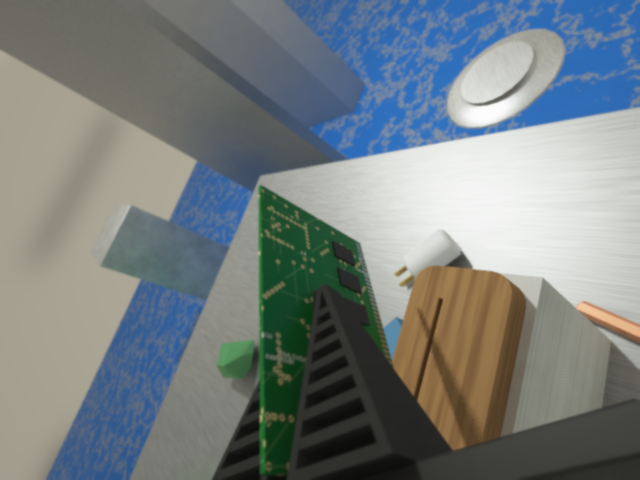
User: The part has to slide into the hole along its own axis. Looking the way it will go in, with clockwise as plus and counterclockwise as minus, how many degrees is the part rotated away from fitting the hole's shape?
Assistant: -38.1°
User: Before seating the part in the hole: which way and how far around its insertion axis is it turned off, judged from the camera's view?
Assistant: counterclockwise 38.1°
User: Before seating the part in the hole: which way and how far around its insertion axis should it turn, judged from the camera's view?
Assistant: clockwise 38.1°
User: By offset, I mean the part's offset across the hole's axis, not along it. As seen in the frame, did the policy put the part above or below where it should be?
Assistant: Above
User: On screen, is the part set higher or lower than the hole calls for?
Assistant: higher
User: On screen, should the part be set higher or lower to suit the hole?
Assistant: lower
